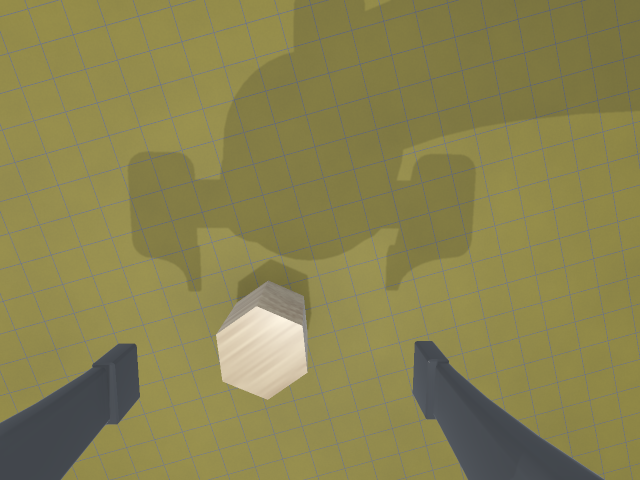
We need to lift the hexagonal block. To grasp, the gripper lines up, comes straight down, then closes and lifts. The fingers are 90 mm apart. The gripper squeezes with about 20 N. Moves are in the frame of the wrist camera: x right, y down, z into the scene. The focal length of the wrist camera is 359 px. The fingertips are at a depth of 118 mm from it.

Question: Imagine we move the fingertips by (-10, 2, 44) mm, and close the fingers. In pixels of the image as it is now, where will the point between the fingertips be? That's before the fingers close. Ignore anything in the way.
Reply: (267, 339)

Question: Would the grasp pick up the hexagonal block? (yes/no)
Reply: yes
